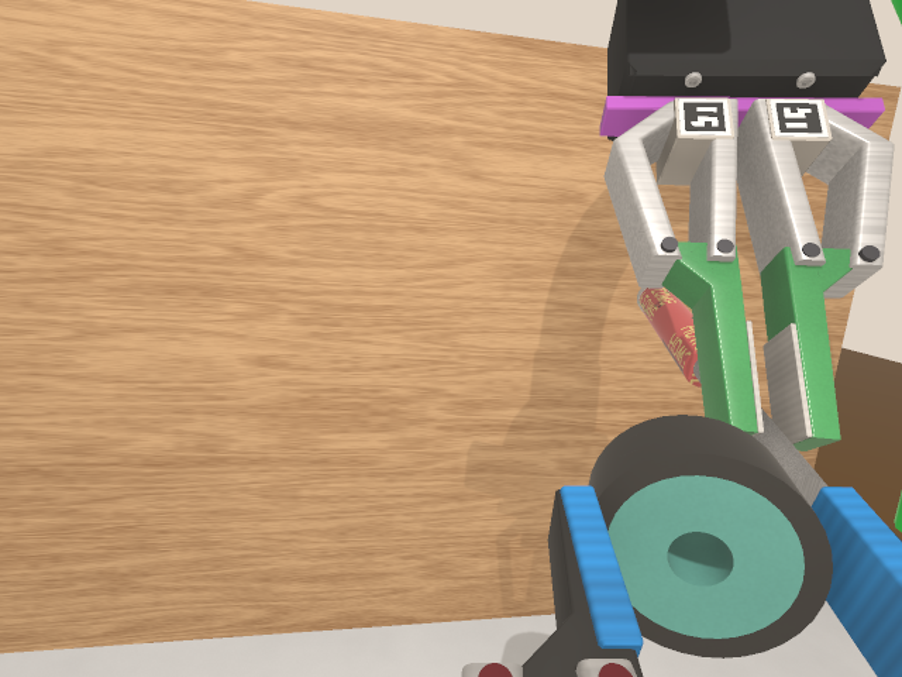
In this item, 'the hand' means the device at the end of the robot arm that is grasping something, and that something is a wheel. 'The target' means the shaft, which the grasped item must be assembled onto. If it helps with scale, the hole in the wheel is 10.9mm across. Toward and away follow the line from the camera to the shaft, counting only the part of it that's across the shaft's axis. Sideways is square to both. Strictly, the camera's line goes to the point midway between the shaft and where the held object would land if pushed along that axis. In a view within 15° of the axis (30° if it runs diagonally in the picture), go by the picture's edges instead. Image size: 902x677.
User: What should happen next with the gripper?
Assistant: Swing the wheel's rear end 2 degrees right and 14 degrees away from the camera, pivoting on its leading end. Shift the wheel 22.7 mm right and 19.3 mm away from the camera. Then slide it straight on.
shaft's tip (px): (805, 495)
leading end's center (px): (684, 502)
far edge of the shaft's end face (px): (813, 510)
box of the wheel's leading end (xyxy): [587, 413, 792, 585]
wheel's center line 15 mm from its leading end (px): (695, 542)
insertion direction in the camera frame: [0.13, -0.38, 0.92]
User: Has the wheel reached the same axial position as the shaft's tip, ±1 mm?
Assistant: no
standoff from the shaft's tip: 9.6 mm
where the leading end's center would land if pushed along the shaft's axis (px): (672, 474)
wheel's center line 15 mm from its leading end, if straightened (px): (707, 555)
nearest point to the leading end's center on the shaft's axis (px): (828, 525)
